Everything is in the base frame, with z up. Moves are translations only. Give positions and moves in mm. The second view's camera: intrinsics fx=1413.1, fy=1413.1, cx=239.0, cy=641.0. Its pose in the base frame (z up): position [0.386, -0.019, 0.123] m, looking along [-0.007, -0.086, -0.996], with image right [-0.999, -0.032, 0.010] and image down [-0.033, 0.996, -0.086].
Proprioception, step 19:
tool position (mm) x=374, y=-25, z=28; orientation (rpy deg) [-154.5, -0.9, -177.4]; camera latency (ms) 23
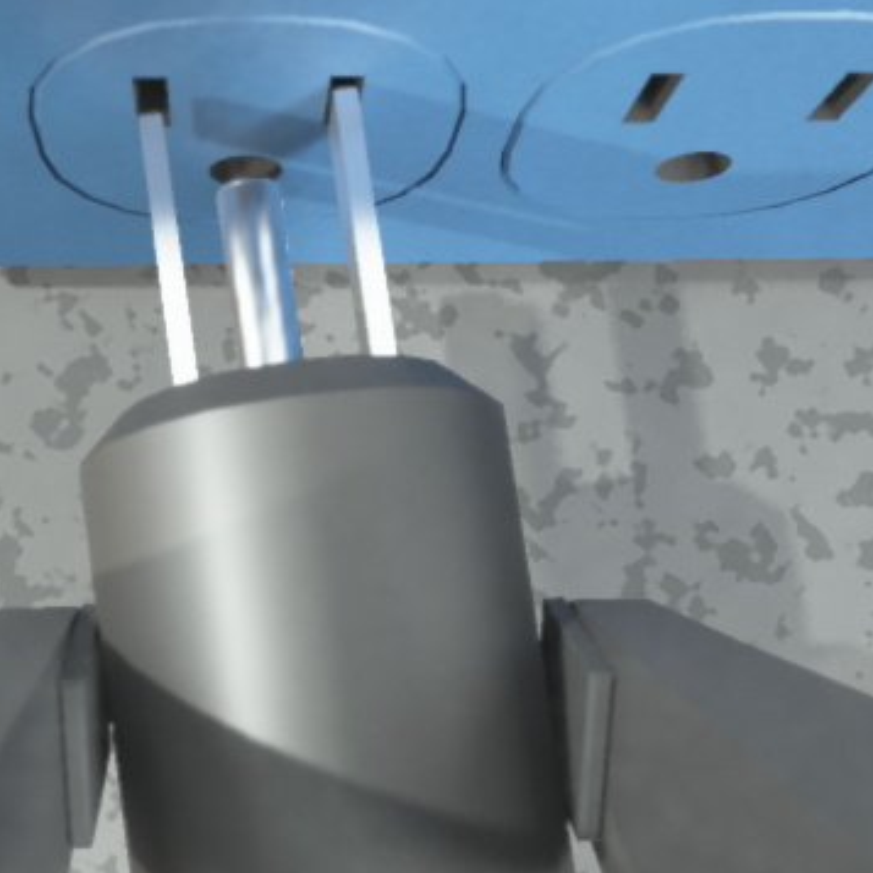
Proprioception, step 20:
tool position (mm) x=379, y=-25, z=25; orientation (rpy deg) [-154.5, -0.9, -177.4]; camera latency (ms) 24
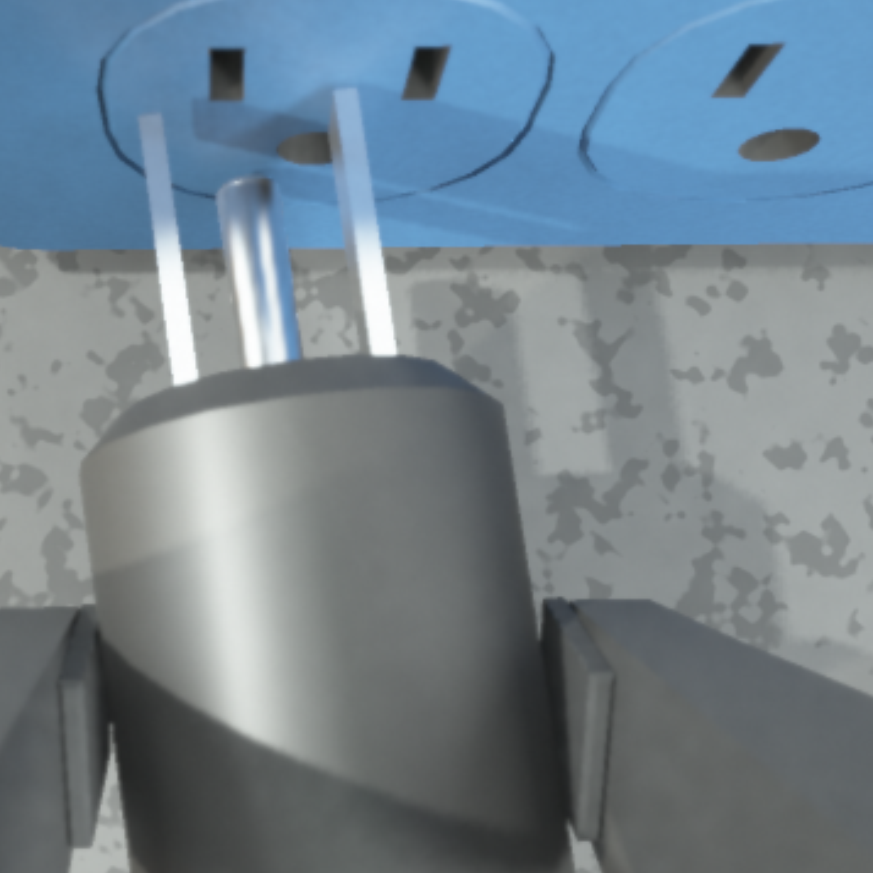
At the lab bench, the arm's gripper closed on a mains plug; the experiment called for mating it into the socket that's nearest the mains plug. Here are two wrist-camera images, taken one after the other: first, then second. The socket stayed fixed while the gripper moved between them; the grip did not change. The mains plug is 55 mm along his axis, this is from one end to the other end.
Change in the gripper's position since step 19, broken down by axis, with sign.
x=5, y=0, z=-3

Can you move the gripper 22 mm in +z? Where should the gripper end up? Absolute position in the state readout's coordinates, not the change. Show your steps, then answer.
Now at x=379, y=-25, z=25
Move by x=0, y=0, z=22
x: 379 + 0 = 379
y: -25 + 0 = -25
z: 25 + 22 = 47
Final answer: x=379, y=-25, z=47
